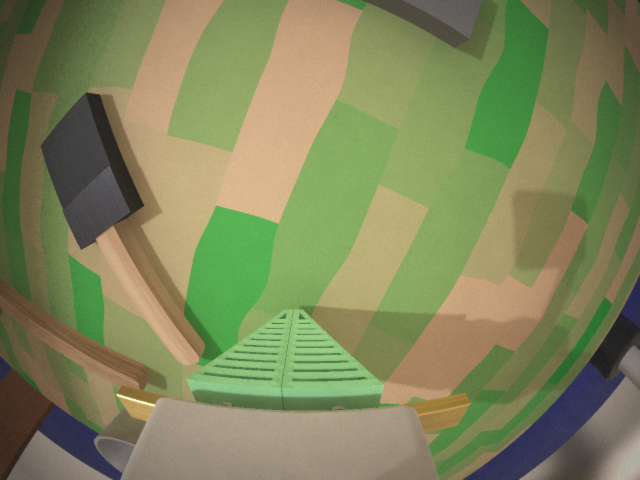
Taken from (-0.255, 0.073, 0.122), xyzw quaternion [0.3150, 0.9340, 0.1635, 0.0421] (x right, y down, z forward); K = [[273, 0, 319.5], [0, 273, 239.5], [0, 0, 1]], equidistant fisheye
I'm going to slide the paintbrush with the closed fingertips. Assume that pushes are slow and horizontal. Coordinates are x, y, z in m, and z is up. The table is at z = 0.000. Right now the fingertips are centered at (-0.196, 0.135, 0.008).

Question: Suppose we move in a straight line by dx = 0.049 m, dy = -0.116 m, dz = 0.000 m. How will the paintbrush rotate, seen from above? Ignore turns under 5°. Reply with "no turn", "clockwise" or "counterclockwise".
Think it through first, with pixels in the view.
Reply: The push goes from (294, 321) to (95, 209).
In the view, it goes mostly left.
The center of mass is at (105, 219).
The push's line passes through the center of mass.
Pushing left, through the center of mass, slides it with almost no turn.
Answer: no turn

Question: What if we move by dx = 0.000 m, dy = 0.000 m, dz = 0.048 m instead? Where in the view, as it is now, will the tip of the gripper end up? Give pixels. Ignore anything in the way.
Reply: (287, 393)

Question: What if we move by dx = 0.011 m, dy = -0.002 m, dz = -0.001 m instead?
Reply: (275, 327)
